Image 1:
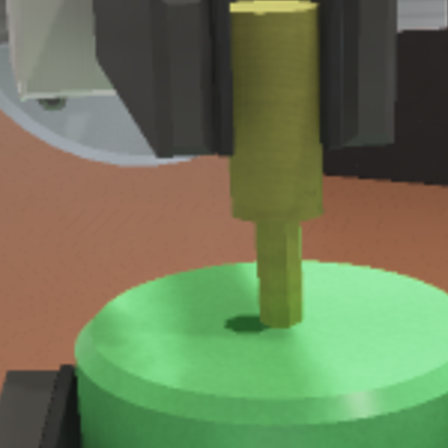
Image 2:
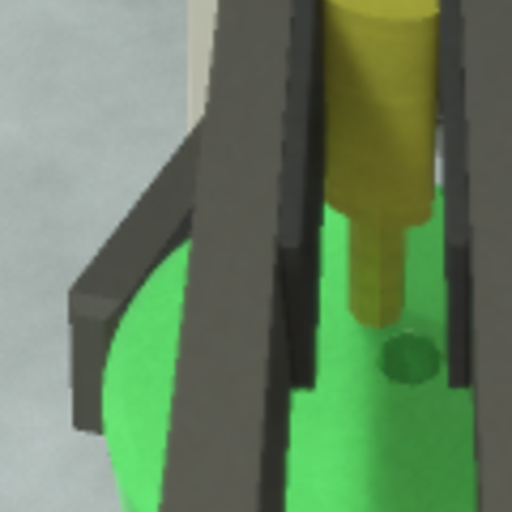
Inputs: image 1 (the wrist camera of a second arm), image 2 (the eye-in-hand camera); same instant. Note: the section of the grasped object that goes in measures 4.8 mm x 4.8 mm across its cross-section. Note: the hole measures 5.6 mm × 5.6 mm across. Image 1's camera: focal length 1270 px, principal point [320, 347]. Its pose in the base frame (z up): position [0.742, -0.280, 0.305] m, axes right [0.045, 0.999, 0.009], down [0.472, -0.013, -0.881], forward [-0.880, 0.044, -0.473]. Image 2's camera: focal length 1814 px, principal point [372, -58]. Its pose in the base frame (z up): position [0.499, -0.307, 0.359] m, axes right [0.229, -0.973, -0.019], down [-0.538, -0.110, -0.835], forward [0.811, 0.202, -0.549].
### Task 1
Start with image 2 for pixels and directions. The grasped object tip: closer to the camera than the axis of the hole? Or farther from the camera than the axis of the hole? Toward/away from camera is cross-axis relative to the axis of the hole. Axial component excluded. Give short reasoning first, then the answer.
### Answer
Image 2: tip at [376, 309], hole at [409, 357]
Image 1: tip at [282, 318], hole at [249, 323]
Let g be the gap along the axis, d the offset away from image 2's camera, and s the offset to the right in image 2
s ≈ -2.8 mm
In image 2 it looks 4.4 mm out along the axis: 0.61 g + 0.79 d + 0.01 s = 4.4
In image 1 it looks 0.4 mm out along the axis: 0.93 g - 0.35 d - 0.09 s = 0.4
Solving: g = 1.8 mm, d = 4.2 mm
=> Farther

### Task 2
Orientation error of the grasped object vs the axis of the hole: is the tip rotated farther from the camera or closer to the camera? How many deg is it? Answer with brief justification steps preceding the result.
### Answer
If it were straight, the grasped object would be seen about 39° from end-on
It's seen about 45° from end-on
Its back end leans 45 - 39 = 6° farther from the camera, so its tip points closer to the camera
=> 6° closer

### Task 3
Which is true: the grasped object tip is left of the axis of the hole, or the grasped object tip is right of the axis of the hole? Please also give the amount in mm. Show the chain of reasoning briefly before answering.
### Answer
Tip at [376, 309], hole at [409, 357]
Gap along the axis ≈ 1.8 mm
Pushed straight in, it lands at [376, 321]
Its miss has a component of 30.7 px left
Scale that way ≈ 11.06 px/mm
Offset = 30.7 / 11.06 = 2.8 mm
=> 2.8 mm left

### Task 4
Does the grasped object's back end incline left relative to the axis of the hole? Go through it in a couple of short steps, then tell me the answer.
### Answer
Tip at [376, 309]
30 mm back along its center line: [381, 45]
If it were straight, that would be at [362, 67]
The difference has a component of 19.9 px right
At about 12.37 px/mm, that's 19.9 / 12.37 = 1.6 mm
Its back end leans asin(1.6 / 30) = 3° that way, so its tip points left
=> No
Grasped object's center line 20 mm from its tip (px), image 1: [274, 148]
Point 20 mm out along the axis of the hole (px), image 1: [245, 152]
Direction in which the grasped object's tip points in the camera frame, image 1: [0.02, 0.88, 0.47]
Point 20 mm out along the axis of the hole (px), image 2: [403, 205]
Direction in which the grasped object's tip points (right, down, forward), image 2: [-0.01, 0.83, 0.56]
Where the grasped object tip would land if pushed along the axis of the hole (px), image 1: [282, 333]

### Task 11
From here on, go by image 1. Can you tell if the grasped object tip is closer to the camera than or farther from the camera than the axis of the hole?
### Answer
Closer
